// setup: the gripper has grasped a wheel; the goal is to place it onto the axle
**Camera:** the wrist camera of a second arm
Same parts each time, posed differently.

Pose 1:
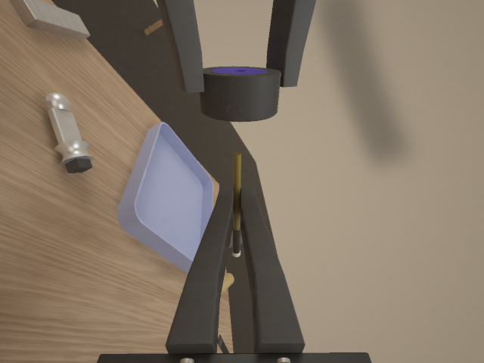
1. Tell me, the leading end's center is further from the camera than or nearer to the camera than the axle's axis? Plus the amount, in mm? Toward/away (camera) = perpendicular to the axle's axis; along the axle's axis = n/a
further, 0.7 mm
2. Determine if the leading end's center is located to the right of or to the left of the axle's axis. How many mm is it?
right, 0.9 mm
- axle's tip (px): (237, 153)
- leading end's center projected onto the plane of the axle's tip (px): (238, 152)
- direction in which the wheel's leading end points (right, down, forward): [-0.02, 0.86, 0.51]

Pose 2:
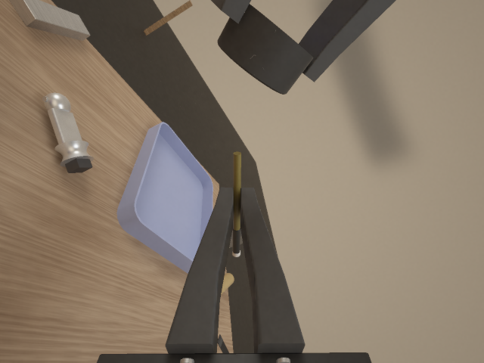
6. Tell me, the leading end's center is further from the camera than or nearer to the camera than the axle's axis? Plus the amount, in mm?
nearer, 1.2 mm
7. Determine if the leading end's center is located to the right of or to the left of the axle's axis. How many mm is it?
right, 7.9 mm
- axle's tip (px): (237, 153)
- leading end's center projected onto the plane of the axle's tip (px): (249, 154)
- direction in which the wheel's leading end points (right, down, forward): [-0.56, 0.68, 0.48]

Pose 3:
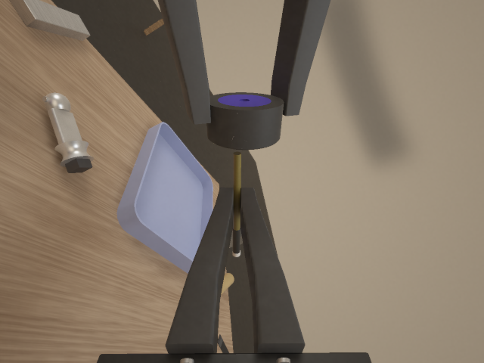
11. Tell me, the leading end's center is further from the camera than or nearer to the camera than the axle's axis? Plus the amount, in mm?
further, 0.3 mm
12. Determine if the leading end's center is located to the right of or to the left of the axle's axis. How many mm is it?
right, 3.9 mm
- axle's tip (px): (237, 153)
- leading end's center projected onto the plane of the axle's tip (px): (243, 153)
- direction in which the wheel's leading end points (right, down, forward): [-0.02, 0.86, 0.51]

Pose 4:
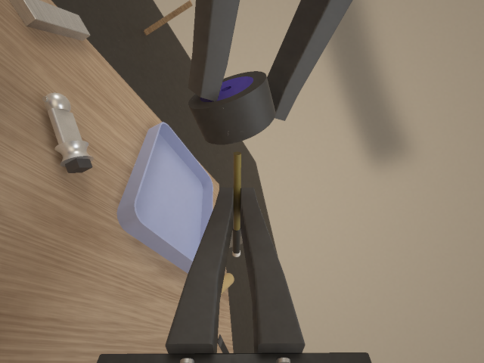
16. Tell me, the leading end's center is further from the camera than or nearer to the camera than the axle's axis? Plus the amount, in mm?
nearer, 2.3 mm
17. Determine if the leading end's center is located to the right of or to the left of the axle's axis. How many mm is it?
right, 0.9 mm
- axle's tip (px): (237, 153)
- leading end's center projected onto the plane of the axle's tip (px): (238, 154)
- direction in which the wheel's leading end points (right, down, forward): [0.31, 0.74, 0.59]

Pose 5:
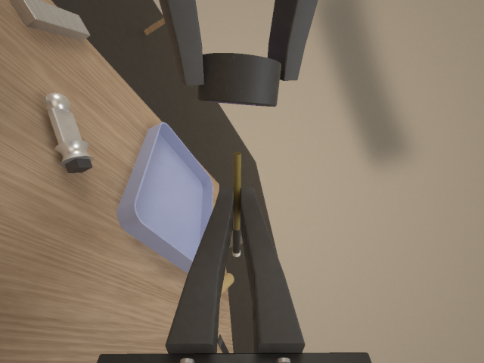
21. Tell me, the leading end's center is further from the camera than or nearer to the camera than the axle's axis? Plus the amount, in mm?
nearer, 1.3 mm
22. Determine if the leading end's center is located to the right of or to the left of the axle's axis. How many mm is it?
left, 0.2 mm
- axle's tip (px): (237, 153)
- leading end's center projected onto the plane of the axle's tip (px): (237, 154)
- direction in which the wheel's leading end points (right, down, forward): [-0.08, 0.95, 0.29]

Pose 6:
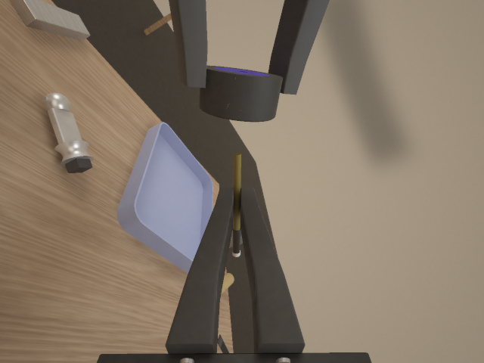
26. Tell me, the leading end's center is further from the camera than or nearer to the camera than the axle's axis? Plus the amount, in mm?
further, 0.2 mm
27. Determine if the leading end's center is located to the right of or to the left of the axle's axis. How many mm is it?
left, 0.1 mm
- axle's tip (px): (237, 153)
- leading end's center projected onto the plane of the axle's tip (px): (237, 153)
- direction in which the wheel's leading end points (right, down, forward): [-0.13, 0.87, 0.47]
